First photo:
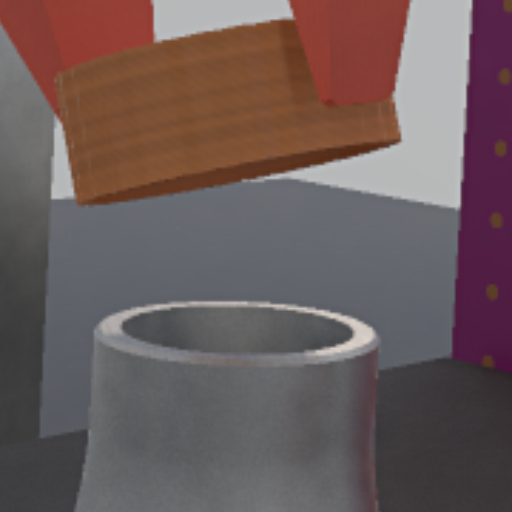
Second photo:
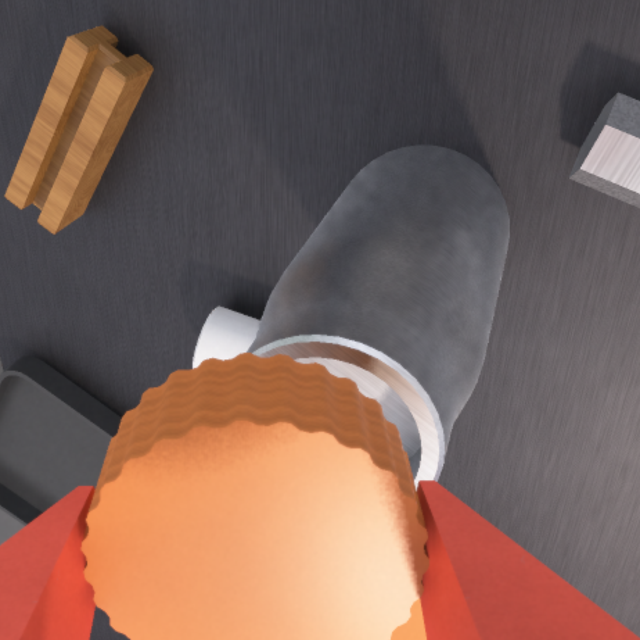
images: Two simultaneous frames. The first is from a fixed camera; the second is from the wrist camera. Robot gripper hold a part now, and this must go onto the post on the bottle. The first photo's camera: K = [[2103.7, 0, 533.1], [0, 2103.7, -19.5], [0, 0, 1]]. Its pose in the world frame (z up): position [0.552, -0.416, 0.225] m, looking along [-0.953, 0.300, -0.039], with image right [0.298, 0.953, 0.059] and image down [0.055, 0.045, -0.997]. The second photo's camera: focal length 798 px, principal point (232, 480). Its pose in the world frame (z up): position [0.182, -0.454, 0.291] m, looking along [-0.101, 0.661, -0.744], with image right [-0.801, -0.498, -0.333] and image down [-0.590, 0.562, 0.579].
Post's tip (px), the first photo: (238, 328)
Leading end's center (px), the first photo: (241, 173)
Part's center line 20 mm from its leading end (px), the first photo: (221, 69)
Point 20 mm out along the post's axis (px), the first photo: (244, 226)
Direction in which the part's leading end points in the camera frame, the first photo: [0.20, 0.97, -0.12]
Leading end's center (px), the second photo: (256, 491)
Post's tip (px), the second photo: (324, 443)
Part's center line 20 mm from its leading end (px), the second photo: (254, 555)
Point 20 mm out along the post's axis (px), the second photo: (302, 493)
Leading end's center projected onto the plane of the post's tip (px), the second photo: (298, 410)
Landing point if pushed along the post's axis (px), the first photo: (232, 339)
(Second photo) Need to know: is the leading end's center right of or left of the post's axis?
Left
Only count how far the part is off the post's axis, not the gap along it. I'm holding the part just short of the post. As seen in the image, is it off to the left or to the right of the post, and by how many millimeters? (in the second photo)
To the left, 8.9 mm
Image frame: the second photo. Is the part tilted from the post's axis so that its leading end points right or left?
Left
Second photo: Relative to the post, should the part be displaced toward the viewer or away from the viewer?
Away from the viewer
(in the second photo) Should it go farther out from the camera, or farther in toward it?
Farther out from the camera, 5.1 mm.
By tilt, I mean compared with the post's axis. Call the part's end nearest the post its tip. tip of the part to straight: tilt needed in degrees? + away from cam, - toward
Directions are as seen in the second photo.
-8°
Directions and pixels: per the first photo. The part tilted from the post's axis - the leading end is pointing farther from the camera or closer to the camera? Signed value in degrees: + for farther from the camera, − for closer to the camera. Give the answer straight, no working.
-11
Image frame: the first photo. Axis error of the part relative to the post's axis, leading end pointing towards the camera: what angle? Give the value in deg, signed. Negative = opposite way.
11
